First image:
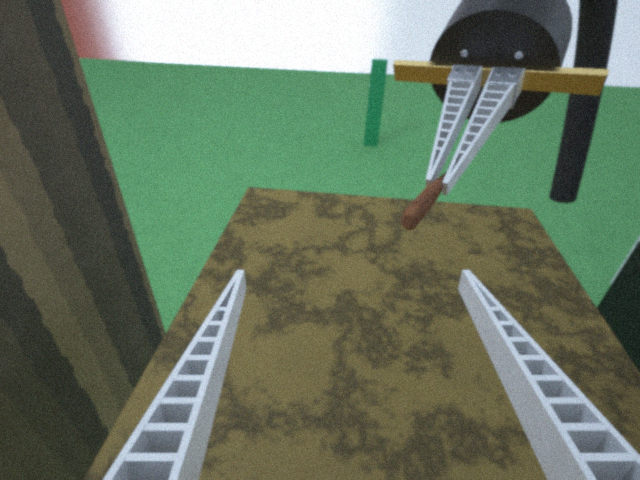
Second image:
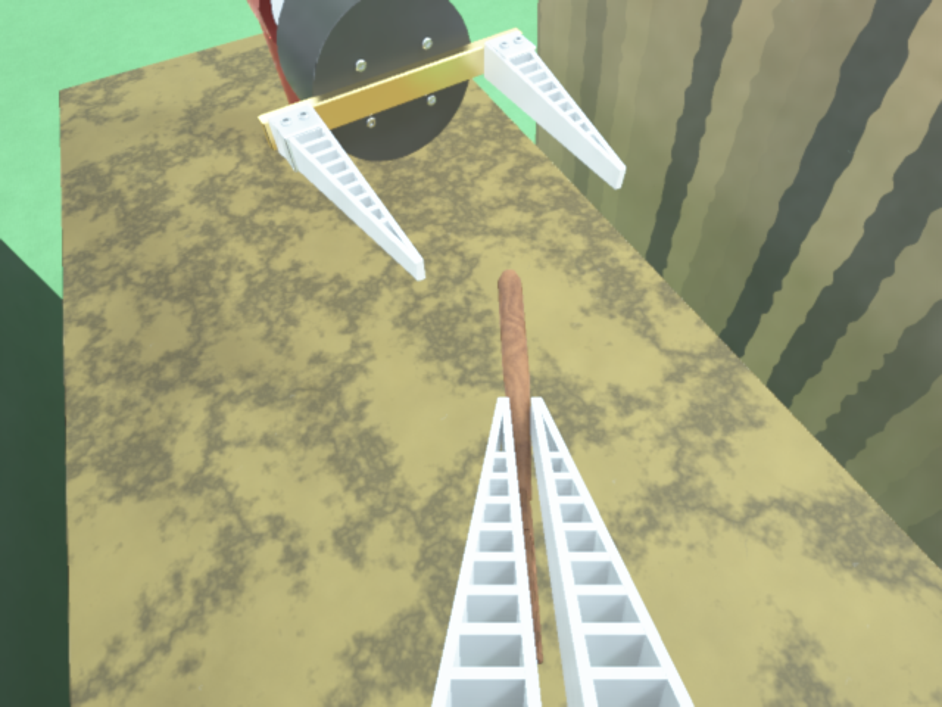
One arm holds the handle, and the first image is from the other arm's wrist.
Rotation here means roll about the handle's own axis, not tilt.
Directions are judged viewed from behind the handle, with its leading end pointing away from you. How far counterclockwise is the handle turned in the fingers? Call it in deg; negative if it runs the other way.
10
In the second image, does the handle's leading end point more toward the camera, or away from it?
away
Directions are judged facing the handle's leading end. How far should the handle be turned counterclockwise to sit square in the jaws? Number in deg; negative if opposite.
10
